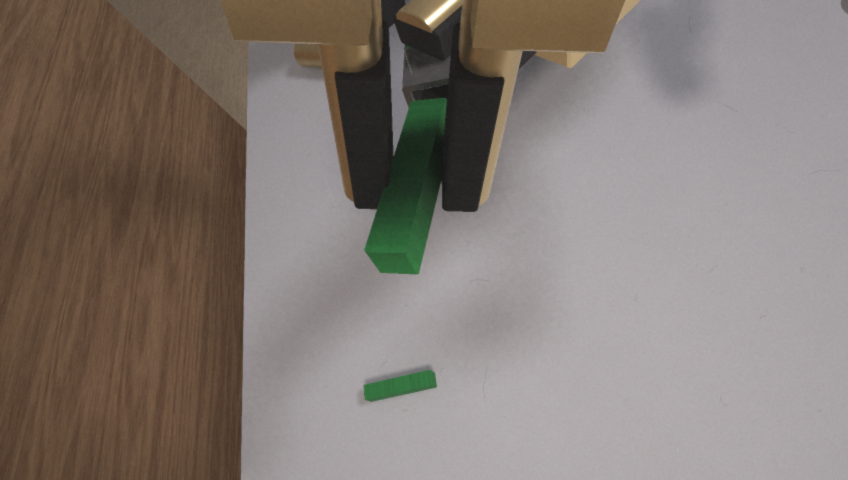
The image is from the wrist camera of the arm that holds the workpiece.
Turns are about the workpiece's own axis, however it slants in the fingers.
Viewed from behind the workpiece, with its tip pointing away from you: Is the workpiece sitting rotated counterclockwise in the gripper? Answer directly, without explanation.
yes

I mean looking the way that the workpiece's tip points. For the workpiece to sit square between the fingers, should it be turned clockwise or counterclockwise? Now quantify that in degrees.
19° clockwise

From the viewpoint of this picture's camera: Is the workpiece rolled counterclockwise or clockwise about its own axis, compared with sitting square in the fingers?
counterclockwise
